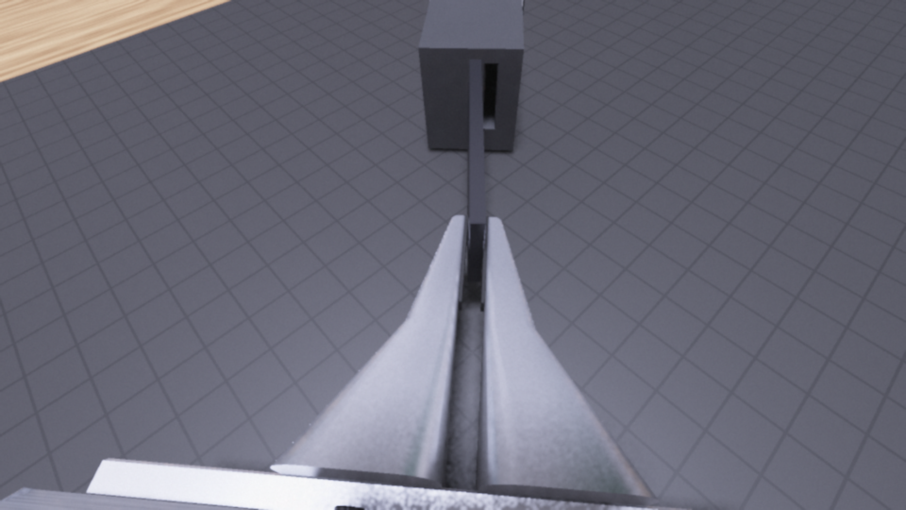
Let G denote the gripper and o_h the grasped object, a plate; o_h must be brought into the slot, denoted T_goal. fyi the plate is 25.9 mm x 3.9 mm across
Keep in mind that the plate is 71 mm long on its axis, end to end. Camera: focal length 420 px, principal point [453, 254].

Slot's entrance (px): [489, 98]
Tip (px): [473, 94]
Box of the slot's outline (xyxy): [482, 63, 498, 128]
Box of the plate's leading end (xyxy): [467, 59, 481, 124]
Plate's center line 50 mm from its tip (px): [475, 196]
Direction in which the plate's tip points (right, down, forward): [0.02, -0.81, 0.58]

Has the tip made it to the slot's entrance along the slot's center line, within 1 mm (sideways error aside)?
No
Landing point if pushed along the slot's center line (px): [474, 85]
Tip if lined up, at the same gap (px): [489, 106]
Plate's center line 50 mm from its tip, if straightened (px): [465, 195]

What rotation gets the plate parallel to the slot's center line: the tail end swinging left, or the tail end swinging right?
Left

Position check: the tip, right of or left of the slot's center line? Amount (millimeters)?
Left, 5.9 mm

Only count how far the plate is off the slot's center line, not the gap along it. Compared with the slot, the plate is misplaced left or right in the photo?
Left

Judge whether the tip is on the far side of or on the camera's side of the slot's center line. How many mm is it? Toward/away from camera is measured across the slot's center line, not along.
Camera's side, 4.8 mm
